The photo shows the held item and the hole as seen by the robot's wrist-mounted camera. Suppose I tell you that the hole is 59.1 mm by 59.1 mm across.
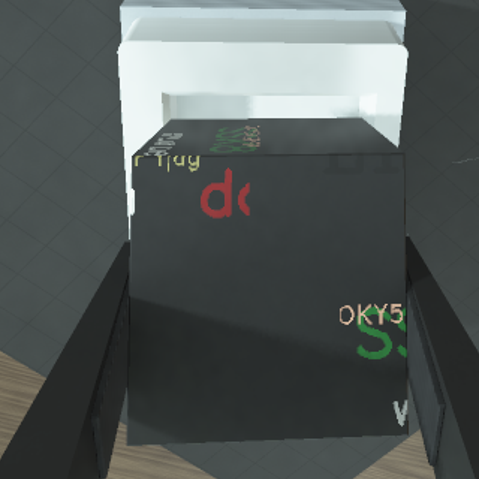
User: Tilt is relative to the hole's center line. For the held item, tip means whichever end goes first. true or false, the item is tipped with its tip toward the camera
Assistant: false

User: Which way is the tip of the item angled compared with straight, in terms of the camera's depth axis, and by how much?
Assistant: Away from the camera, 22°

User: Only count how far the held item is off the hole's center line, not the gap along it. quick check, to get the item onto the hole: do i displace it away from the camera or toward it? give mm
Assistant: away from the camera, 5.7 mm

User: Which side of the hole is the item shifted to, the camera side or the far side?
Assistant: The camera side, 5.7 mm.

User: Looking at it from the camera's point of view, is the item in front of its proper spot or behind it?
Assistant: front
